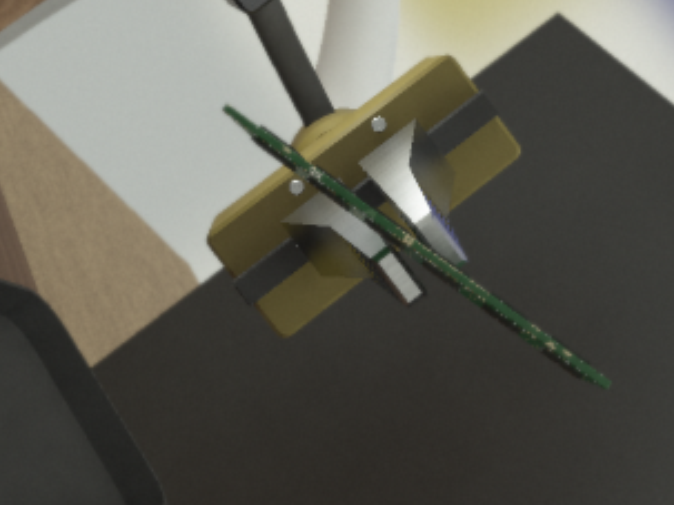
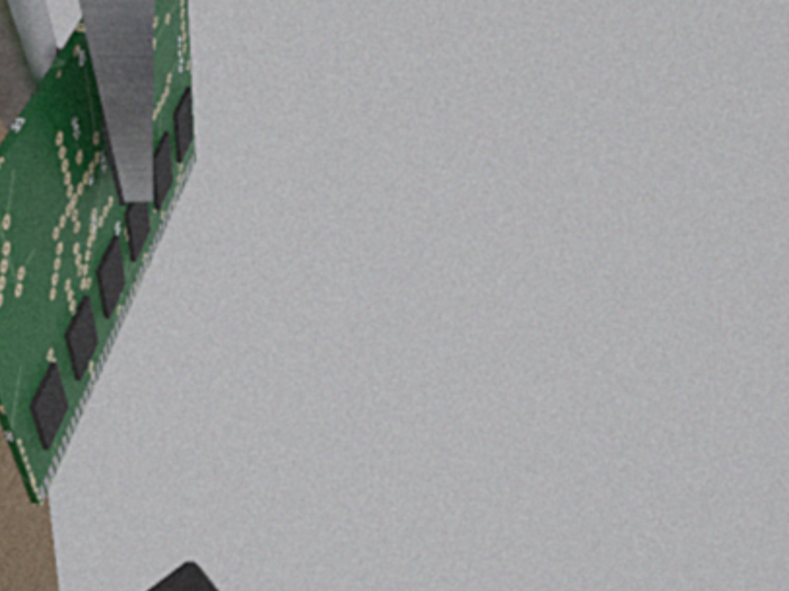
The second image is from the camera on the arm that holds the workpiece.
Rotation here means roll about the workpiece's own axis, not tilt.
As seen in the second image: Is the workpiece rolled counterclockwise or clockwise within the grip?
Clockwise
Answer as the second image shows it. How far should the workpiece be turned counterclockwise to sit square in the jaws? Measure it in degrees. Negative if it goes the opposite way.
+17
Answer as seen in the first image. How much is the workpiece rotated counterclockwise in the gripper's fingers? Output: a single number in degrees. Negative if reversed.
+17
